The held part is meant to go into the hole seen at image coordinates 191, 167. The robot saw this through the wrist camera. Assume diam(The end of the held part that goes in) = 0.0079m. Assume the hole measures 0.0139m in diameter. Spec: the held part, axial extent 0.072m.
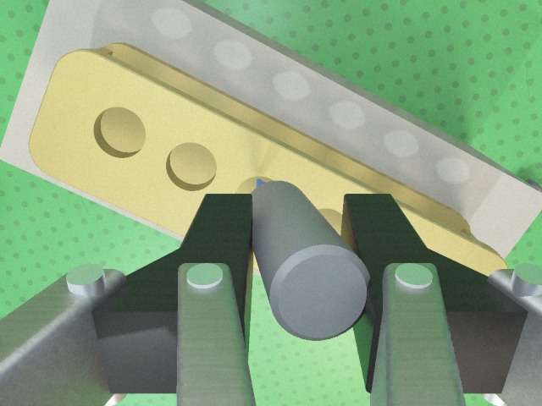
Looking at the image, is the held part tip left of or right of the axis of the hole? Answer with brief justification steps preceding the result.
Tip at (259, 181), hole at (191, 167)
Gap along the axis ≈ 2.2 mm
Pushed straight in, it lands at (259, 179)
Its miss has a component of 68.6 px right
Scale that way ≈ 3.66 px/mm
Offset = 68.6 / 3.66 = 18.7 mm
Answer: Right
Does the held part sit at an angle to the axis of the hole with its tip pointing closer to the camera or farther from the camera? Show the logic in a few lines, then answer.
Tip at (259, 181)
50 mm back along its center line: (292, 242)
If it were straight, that would be at (253, 269)
The difference has a component of 34.4 px closer to the camera
At about 5.15 px/mm, that's 34.4 / 5.15 = 6.7 mm
Its rear end leans asin(6.7 / 50) = 8° that way, so its tip points farther from the camera
Answer: Farther
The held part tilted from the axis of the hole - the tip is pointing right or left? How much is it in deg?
Left, 6 deg
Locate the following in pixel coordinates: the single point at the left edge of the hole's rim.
(166, 160)
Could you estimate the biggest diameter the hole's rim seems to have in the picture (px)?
51 px
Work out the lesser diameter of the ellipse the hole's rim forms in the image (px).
48 px
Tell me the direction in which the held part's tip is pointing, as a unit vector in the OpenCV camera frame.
[-0.14, -0.25, 0.96]
